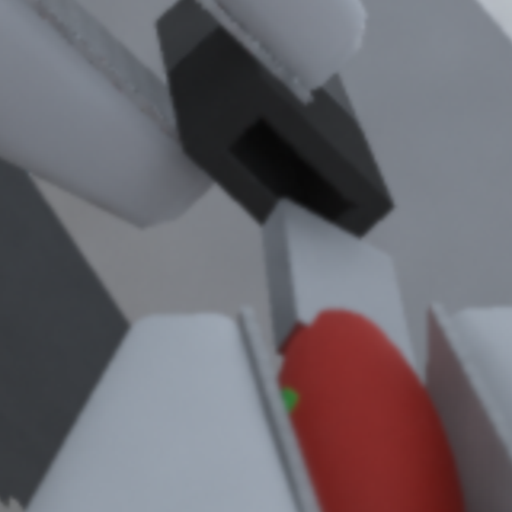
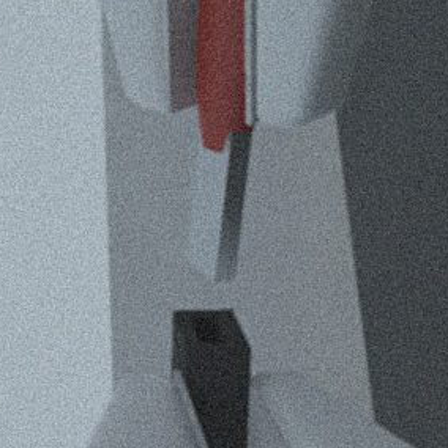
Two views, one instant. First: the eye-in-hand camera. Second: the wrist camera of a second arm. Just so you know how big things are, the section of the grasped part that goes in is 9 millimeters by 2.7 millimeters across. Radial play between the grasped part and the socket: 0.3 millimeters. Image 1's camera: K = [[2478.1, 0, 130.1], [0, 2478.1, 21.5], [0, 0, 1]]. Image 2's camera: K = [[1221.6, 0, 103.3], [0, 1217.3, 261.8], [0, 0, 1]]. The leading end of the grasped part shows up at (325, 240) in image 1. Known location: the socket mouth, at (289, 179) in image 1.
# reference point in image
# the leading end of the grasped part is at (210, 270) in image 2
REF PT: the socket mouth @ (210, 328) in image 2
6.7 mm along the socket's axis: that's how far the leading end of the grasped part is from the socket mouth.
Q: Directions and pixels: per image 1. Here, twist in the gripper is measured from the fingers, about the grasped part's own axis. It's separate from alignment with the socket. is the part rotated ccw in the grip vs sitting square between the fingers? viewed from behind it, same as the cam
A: no
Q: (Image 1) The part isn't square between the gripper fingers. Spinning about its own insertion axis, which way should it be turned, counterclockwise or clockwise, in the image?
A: counterclockwise
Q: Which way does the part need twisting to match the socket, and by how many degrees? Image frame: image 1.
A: Clockwise, 15.1°
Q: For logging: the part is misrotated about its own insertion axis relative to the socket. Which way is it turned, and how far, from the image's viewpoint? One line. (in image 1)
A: counterclockwise 15.1 degrees
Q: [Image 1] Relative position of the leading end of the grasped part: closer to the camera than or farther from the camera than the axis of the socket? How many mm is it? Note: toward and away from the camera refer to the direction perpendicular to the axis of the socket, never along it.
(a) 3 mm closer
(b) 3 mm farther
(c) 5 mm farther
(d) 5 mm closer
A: b
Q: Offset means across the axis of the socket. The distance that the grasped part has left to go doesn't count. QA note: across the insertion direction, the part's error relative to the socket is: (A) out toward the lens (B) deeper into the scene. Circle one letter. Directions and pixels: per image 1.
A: B
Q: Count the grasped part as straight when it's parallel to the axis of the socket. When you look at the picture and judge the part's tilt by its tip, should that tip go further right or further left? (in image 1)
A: The tip should go further left.
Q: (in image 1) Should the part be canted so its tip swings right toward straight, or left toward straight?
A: Left
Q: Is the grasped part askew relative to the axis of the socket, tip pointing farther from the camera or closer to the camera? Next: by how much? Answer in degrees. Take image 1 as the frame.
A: 2.1° closer
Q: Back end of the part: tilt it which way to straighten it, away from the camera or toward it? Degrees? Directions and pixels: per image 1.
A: Toward the camera, 2.1°
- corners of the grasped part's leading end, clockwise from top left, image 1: (283, 197), (387, 254), (367, 283), (263, 227)
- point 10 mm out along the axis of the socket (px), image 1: (306, 231)
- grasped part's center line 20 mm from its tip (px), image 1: (349, 379)
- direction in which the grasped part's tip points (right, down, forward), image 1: [0.00, -0.35, 0.94]
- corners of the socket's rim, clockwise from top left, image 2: (191, 315), (217, 315), (230, 342), (202, 342)
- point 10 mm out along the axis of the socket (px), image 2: (212, 252)
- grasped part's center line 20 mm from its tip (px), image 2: (227, 113)
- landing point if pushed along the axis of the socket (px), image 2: (208, 321)
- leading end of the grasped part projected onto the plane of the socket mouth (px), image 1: (313, 205)
